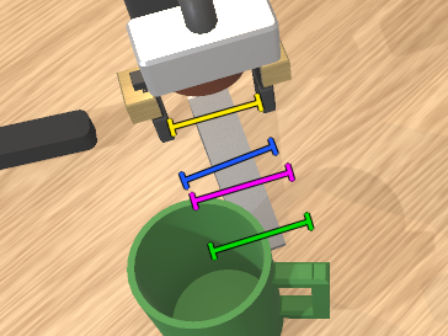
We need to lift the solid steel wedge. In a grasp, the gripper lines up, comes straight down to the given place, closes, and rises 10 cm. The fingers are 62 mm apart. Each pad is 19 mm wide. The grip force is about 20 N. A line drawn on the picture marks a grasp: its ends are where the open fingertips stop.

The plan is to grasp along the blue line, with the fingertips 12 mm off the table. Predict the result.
It's held firmly, and lifts cleanly.
